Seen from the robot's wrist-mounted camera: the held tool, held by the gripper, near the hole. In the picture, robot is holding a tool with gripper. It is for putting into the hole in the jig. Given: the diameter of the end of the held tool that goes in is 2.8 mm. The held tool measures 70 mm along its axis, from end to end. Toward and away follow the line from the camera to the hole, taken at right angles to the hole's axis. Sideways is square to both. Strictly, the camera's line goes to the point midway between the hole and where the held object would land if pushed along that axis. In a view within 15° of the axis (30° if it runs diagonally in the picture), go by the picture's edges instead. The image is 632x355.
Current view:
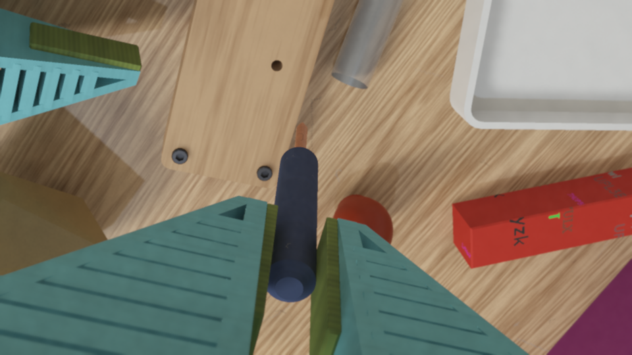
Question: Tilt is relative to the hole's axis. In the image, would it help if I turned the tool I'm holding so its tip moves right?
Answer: No
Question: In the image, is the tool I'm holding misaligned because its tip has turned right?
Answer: Yes
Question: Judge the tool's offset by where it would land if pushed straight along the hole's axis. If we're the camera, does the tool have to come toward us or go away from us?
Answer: toward us
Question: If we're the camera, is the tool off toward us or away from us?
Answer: away from us
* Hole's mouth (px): (276, 65)
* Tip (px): (302, 122)
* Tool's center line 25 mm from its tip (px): (299, 164)
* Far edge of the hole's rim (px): (279, 71)
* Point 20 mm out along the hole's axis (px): (285, 86)
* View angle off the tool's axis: 22 degrees
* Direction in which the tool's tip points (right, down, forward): [0.02, -0.45, 0.90]
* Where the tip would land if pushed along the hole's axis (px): (282, 74)
